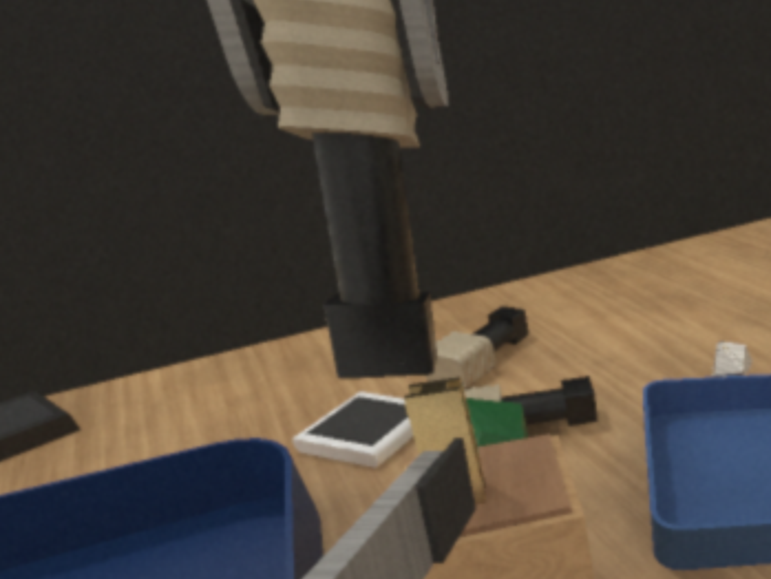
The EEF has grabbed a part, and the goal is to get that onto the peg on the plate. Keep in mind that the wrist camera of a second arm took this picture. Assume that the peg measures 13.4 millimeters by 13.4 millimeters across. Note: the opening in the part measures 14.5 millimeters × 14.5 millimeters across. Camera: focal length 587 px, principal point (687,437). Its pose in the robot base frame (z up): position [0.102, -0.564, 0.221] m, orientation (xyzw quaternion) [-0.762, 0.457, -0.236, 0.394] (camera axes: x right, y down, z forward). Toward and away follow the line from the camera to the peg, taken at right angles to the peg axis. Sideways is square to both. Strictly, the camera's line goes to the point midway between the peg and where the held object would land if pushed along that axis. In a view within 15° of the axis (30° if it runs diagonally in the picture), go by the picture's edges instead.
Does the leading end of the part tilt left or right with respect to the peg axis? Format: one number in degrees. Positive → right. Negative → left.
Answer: -6

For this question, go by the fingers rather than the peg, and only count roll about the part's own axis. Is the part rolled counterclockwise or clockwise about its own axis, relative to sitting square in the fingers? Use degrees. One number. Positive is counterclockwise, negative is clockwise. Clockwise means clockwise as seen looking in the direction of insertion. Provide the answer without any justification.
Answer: 7

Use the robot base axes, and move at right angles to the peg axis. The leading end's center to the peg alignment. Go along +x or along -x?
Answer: +x

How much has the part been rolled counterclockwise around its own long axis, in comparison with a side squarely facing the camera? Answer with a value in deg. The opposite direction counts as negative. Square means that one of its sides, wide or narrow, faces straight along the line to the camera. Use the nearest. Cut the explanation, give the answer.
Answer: -8

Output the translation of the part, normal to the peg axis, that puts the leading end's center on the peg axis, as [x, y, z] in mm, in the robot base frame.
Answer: [4.6, -8.5, 0.7]

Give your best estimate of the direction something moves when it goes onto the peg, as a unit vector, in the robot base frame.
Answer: [-0.15, -0.16, -0.97]

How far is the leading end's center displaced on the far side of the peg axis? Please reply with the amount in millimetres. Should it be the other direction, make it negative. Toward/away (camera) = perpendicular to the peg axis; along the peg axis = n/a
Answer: 4.5

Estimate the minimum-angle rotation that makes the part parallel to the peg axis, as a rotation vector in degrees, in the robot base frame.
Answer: [-4, -4, 1]

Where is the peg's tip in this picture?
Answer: (433,387)

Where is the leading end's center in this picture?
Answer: (391,366)

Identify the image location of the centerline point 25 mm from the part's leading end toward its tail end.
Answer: (376,266)

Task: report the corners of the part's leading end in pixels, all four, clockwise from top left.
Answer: (351,358), (438,355), (434,375), (336,380)

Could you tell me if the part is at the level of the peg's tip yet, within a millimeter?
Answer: no

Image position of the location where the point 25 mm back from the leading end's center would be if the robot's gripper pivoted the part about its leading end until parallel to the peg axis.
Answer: (363,267)

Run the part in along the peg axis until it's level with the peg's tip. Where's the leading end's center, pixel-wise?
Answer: (397,389)

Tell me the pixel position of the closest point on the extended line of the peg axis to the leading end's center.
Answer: (427,364)
